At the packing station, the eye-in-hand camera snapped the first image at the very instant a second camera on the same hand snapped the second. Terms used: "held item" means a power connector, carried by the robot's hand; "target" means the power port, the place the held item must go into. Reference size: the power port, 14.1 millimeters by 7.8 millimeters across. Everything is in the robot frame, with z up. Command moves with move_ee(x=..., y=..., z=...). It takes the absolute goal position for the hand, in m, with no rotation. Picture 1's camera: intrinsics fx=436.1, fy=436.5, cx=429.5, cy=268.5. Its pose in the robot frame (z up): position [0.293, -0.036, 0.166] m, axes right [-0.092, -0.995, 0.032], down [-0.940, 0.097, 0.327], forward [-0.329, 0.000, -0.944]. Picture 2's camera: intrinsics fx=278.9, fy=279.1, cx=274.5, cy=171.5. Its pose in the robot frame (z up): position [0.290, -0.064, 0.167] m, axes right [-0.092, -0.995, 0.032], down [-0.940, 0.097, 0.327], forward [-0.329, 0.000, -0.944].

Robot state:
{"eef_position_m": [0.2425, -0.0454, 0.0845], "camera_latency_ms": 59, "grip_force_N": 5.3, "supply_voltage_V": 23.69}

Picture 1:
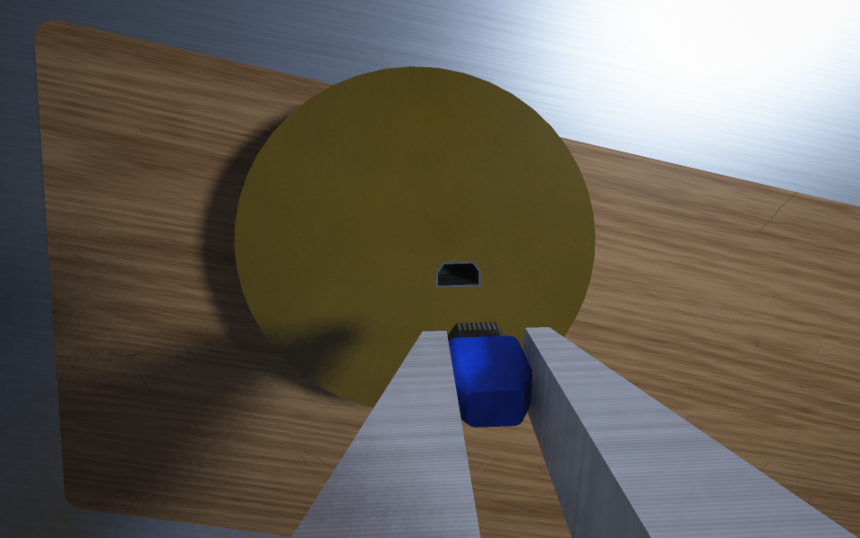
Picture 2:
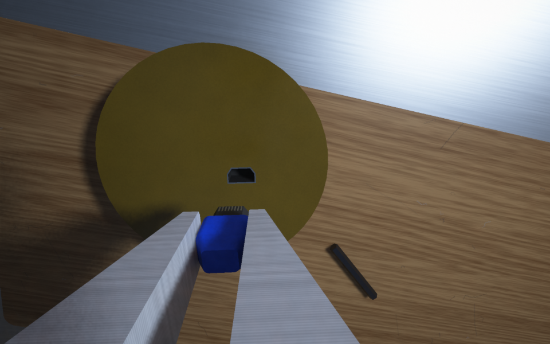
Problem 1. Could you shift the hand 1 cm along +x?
move_ee(x=0.2525, y=-0.0454, z=0.0845)
